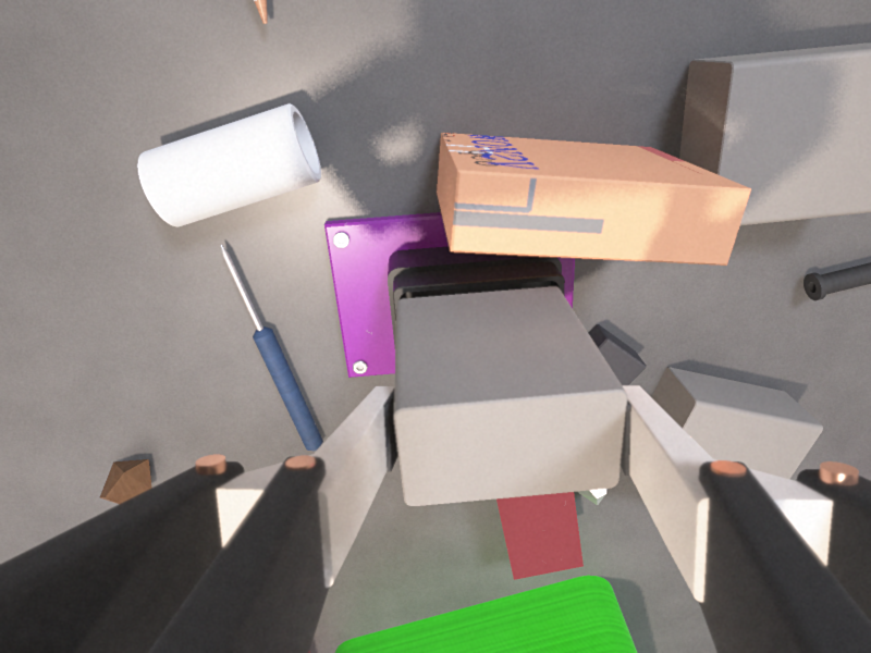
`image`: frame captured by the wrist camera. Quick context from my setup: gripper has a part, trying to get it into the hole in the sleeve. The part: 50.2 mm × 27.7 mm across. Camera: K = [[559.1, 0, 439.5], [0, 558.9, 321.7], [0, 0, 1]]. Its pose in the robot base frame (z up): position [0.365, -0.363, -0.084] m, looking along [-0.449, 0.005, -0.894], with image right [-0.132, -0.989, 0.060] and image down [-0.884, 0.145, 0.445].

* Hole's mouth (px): (480, 327)
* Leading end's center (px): (479, 332)
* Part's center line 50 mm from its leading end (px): (506, 431)
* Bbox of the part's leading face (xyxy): [395, 285, 560, 376]
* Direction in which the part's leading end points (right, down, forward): [-0.06, -0.44, 0.89]
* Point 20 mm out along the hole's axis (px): (489, 357)
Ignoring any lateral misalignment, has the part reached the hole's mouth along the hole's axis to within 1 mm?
No
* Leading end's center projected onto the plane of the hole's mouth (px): (476, 320)
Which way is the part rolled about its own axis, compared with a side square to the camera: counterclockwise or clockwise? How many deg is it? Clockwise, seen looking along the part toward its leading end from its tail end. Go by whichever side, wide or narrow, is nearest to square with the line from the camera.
Clockwise, 11.7°
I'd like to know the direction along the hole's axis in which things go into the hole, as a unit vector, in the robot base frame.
[0.00, 0.00, -1.00]
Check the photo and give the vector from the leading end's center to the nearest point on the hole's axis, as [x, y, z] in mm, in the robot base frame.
[-2.5, -1.1, 0.0]
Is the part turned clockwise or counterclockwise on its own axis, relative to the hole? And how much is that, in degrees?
0.0°
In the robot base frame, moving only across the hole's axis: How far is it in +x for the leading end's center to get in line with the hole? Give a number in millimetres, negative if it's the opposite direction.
-2.5
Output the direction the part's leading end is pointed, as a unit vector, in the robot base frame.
[0.00, 0.00, -1.00]
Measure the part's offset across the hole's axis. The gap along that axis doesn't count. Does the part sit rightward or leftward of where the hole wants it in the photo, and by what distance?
Leftward, 0.7 mm
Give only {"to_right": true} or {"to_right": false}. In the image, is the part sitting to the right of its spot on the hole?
{"to_right": false}
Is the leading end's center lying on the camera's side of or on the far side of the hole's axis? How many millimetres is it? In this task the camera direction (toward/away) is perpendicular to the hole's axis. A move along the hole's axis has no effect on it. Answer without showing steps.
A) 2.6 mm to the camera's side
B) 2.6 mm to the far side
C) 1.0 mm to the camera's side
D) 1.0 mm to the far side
A
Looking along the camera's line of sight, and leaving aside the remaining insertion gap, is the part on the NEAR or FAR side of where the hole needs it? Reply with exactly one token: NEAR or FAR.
NEAR
